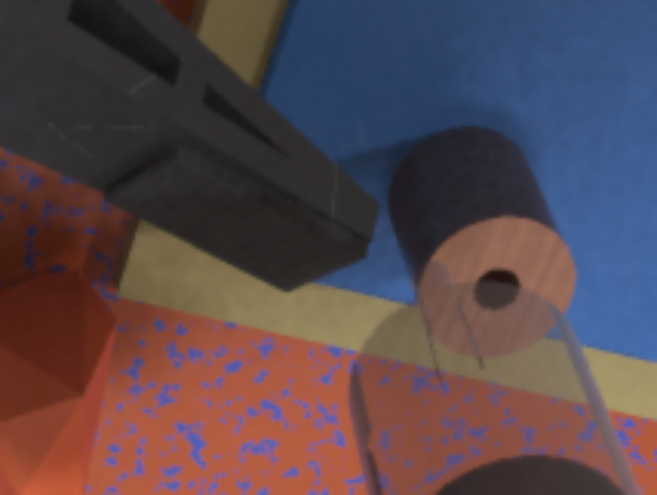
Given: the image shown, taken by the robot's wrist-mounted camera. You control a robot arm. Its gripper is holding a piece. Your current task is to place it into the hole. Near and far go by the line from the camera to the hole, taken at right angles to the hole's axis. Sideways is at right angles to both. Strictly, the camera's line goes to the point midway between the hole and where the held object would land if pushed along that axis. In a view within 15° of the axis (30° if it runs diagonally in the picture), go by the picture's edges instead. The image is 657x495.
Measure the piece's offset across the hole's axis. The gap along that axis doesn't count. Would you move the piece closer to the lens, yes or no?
No
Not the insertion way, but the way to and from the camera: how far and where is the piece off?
13.2 mm too close to the camera
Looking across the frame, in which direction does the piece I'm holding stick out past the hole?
To the left.
